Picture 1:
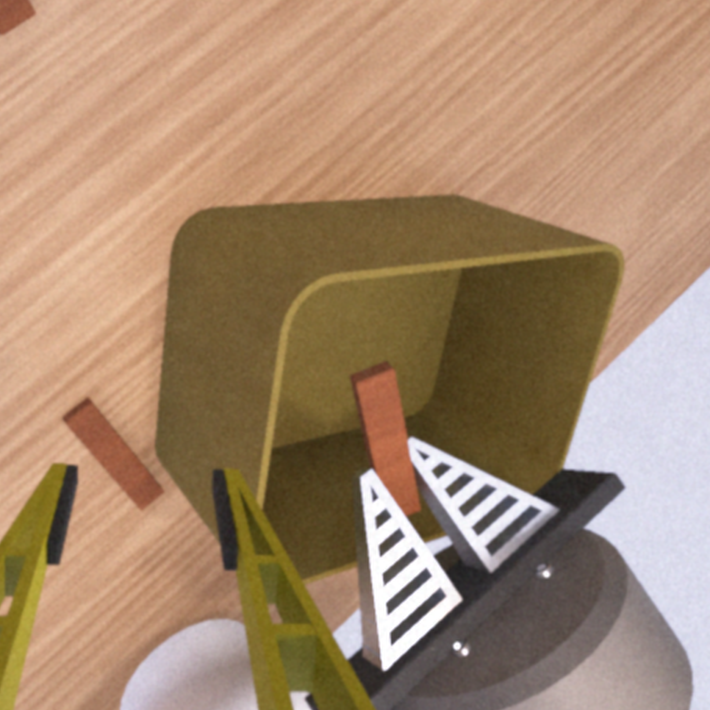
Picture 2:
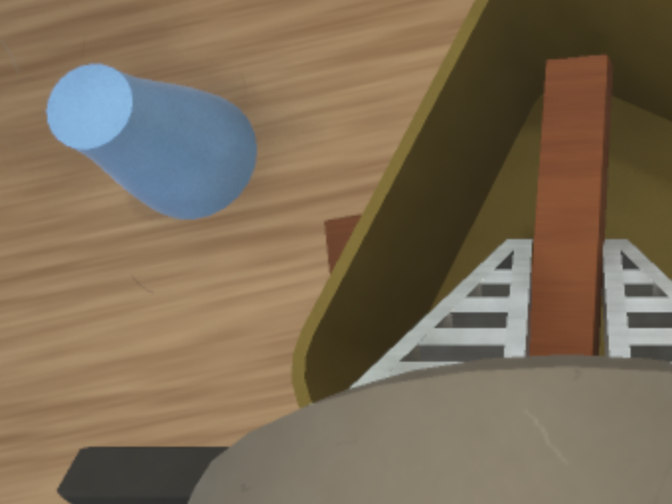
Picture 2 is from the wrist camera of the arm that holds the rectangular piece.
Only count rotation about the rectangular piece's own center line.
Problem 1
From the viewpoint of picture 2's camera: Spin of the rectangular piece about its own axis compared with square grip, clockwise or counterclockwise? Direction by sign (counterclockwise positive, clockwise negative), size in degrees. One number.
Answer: 17.0

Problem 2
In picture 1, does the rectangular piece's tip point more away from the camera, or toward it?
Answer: toward
